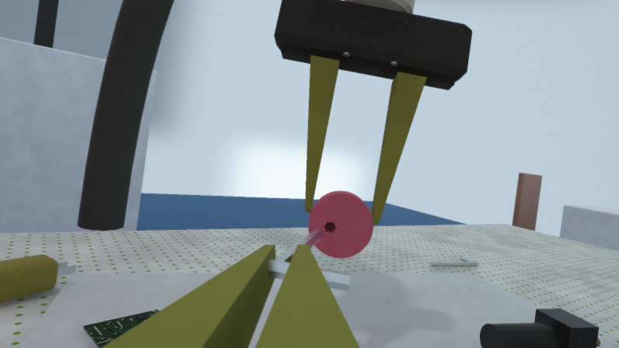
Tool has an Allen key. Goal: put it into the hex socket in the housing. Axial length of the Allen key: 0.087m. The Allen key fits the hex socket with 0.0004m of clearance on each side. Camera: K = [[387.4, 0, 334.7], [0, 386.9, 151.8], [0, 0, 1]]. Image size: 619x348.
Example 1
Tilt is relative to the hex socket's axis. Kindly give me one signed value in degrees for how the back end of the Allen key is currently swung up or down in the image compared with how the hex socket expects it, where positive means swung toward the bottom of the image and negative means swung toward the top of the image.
-2.3°
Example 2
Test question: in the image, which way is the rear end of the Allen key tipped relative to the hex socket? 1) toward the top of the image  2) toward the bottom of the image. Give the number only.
1
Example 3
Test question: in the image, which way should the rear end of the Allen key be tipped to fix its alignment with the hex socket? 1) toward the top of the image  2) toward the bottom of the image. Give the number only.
2
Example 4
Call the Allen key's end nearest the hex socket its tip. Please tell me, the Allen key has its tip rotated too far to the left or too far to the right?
Too far to the right.
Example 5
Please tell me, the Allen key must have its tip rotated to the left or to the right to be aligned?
To the left.
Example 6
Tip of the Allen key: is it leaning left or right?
Right.
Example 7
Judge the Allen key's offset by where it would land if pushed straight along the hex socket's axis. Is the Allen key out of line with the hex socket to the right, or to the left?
left
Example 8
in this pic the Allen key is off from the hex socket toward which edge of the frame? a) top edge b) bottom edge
b
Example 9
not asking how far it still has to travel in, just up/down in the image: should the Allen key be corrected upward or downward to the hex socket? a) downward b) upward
b
